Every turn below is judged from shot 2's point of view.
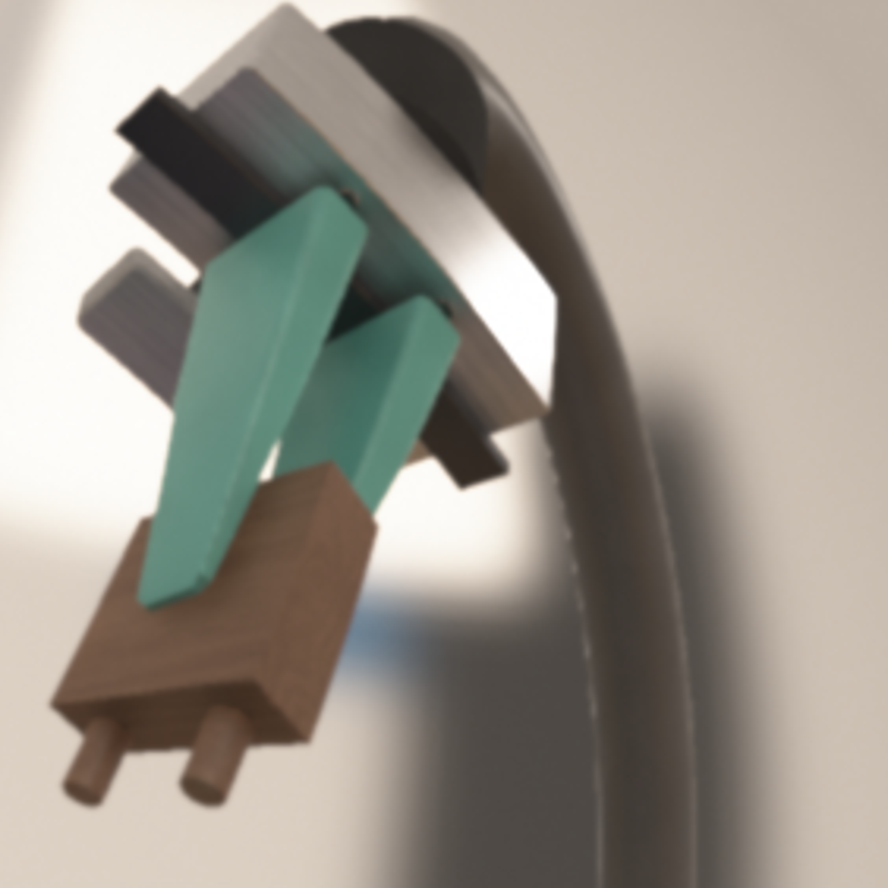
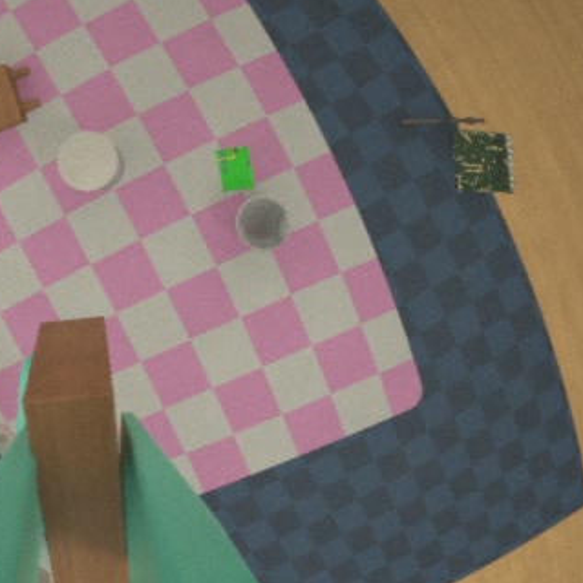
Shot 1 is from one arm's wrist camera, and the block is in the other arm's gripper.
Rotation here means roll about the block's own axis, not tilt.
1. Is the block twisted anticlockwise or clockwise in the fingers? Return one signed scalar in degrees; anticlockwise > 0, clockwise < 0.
7
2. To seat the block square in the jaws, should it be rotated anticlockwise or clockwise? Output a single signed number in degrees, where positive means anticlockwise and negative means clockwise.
-7
